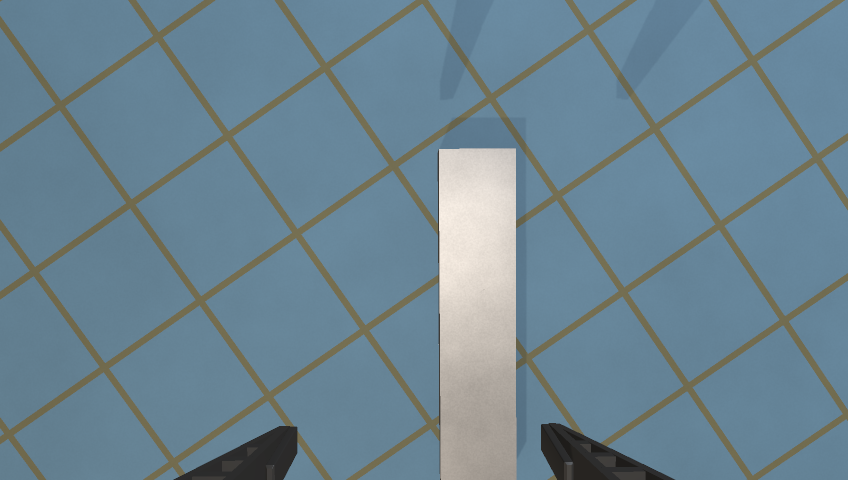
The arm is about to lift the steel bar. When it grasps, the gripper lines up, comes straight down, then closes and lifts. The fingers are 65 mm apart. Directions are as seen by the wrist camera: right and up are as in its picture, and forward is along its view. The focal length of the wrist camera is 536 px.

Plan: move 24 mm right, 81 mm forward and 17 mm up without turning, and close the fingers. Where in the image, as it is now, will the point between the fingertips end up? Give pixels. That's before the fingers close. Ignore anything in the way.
[477, 324]

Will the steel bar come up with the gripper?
No.

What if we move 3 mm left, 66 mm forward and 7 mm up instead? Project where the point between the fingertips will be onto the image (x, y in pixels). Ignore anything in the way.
[413, 356]

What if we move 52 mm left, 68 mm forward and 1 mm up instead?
[288, 370]

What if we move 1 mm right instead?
[424, 436]

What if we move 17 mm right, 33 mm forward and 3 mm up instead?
[472, 392]

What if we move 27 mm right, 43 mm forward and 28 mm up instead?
[497, 312]
